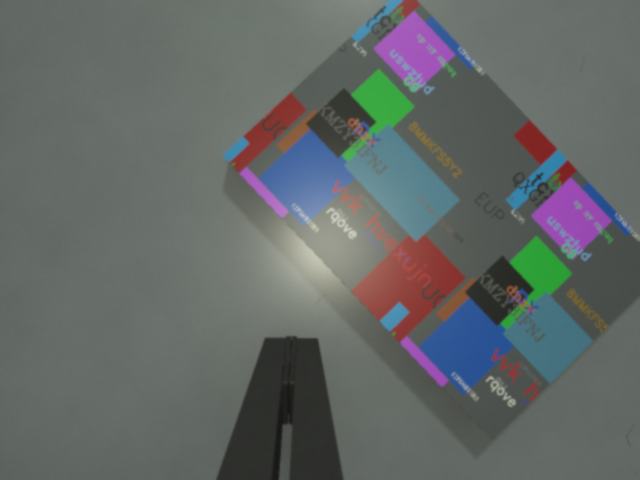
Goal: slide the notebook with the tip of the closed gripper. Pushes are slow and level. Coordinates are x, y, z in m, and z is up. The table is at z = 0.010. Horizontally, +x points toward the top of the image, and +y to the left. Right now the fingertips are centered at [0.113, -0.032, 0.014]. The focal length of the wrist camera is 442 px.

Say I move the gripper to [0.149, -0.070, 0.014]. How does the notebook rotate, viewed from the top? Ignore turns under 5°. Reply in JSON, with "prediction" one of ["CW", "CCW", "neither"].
{"prediction": "neither"}
